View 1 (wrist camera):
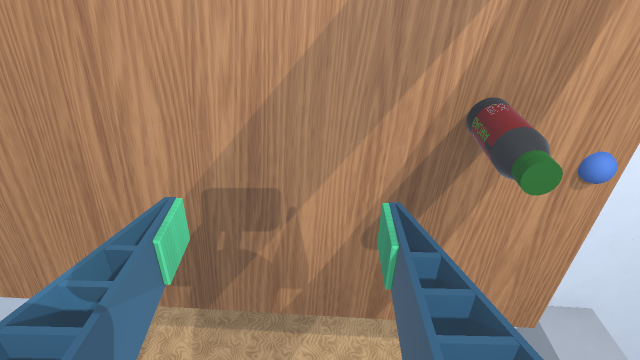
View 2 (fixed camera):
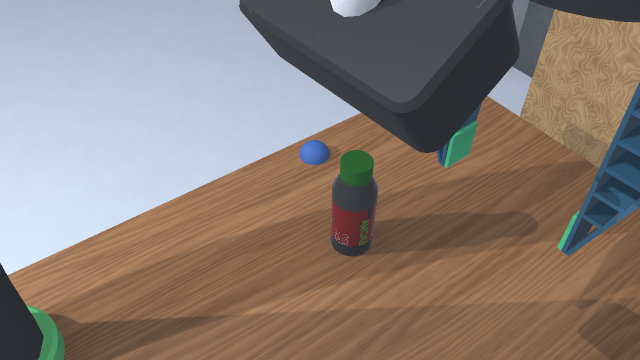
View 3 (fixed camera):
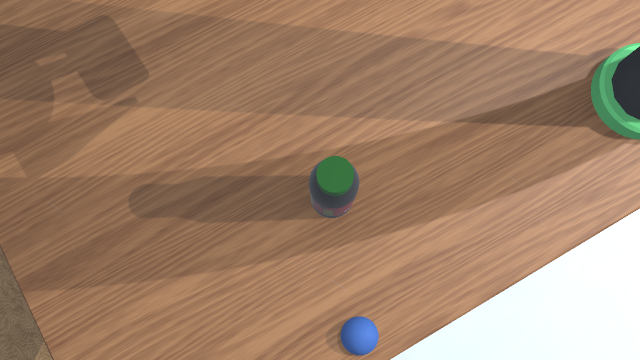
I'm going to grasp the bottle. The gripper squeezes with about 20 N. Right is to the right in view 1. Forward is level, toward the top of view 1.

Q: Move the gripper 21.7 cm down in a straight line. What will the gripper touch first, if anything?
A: Nothing
